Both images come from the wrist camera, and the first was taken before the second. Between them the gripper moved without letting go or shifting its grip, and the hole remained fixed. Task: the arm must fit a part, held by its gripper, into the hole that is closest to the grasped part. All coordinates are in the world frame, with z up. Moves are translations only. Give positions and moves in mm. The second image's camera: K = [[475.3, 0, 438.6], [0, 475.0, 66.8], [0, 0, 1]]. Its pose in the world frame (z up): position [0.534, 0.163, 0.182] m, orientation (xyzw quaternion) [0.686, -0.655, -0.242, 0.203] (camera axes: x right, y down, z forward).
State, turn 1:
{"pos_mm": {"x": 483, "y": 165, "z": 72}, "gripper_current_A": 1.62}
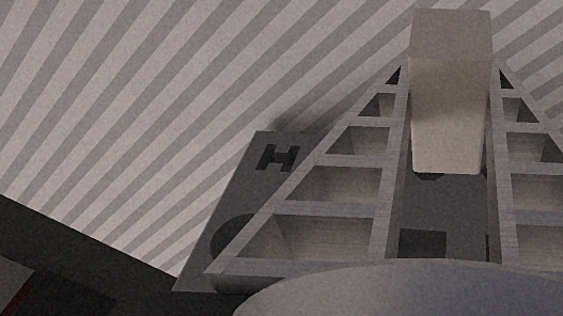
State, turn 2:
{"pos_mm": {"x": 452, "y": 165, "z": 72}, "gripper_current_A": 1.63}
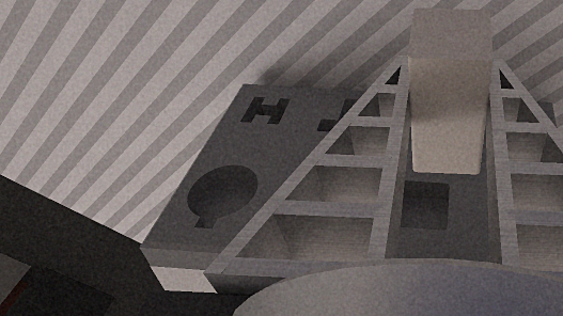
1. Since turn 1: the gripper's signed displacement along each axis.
{"x": -31, "y": 0, "z": 0}

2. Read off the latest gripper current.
1.63 A

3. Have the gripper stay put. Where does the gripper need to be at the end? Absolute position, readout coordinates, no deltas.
{"x": 452, "y": 165, "z": 72}
